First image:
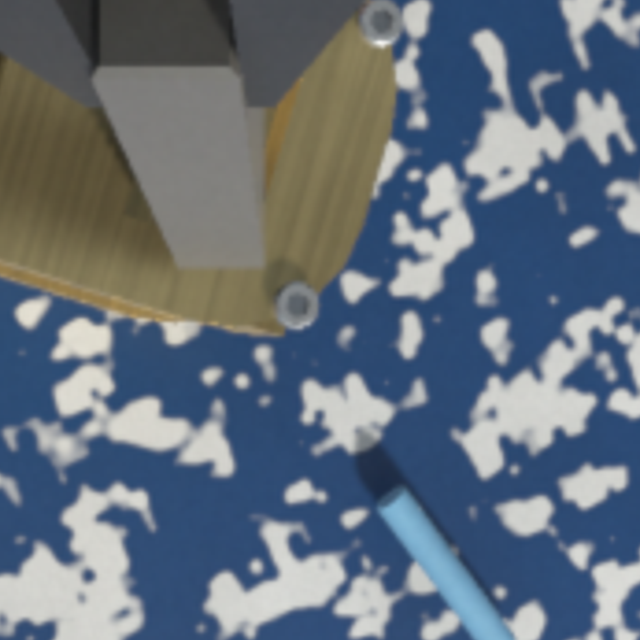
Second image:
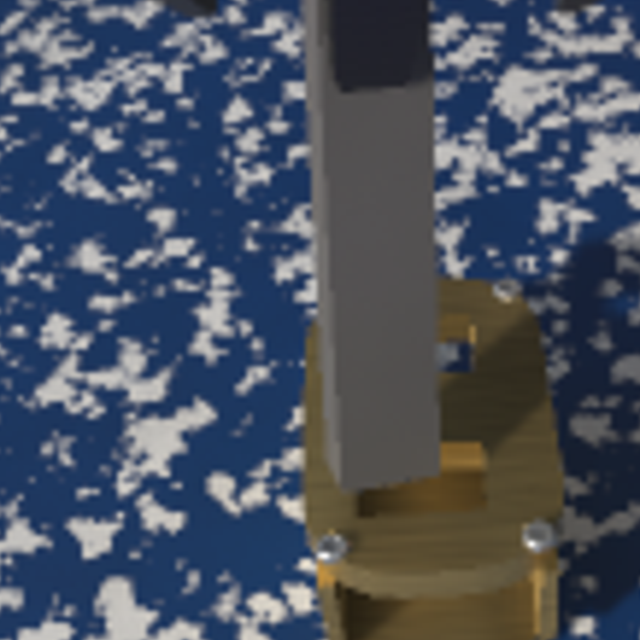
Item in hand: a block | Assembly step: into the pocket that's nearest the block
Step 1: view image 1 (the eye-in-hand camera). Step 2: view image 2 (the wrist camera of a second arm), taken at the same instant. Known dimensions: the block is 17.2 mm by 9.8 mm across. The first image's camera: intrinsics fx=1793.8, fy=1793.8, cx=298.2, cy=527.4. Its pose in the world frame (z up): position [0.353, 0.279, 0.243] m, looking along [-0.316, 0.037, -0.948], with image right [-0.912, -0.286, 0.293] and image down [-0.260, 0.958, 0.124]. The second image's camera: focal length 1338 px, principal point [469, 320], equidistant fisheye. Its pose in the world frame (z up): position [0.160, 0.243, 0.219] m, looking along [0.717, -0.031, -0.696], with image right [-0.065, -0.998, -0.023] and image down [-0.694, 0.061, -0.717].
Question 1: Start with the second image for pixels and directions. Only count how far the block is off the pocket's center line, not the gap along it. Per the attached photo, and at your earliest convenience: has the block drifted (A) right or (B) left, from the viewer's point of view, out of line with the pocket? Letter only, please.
B
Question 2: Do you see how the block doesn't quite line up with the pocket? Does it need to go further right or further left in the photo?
It needs to go further right.
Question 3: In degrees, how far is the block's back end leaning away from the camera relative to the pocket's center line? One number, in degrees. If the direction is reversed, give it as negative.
18
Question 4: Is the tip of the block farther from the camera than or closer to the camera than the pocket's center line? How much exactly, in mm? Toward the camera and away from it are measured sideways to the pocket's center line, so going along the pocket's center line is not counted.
1.3 mm closer
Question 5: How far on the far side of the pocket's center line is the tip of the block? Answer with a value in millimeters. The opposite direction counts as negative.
-1.3
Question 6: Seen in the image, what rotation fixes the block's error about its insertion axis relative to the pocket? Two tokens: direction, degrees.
clockwise 16
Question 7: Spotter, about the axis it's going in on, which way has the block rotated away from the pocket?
Counterclockwise
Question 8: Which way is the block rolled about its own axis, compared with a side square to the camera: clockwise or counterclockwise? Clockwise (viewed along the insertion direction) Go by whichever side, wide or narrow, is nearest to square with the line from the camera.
Counterclockwise
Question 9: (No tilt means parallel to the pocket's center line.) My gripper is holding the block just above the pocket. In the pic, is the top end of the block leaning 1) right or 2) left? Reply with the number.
1
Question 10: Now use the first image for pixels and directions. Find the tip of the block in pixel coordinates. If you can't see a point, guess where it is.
[221, 192]
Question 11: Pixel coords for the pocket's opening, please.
[215, 140]
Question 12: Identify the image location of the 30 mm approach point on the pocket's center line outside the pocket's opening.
[289, 116]
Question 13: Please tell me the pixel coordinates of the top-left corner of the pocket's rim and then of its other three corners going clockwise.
[180, 21], [304, 67], [248, 256], [123, 214]
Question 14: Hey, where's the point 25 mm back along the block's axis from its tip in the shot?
[210, 146]
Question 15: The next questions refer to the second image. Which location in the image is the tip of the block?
[383, 472]
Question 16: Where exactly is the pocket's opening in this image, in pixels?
[419, 478]
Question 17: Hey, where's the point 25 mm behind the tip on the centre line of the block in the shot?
[377, 343]
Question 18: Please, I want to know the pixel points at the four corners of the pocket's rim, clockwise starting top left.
[353, 448], [482, 440], [488, 509], [354, 517]
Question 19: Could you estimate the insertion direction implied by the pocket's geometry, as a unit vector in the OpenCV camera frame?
[0.02, 0.72, 0.70]
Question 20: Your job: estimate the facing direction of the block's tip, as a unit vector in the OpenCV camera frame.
[0.01, 0.90, 0.43]
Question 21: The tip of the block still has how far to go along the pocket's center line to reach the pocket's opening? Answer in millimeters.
4.1 mm
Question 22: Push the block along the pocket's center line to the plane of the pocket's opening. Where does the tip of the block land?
[385, 487]
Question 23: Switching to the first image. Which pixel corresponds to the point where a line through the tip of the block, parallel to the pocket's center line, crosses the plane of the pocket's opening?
[212, 194]
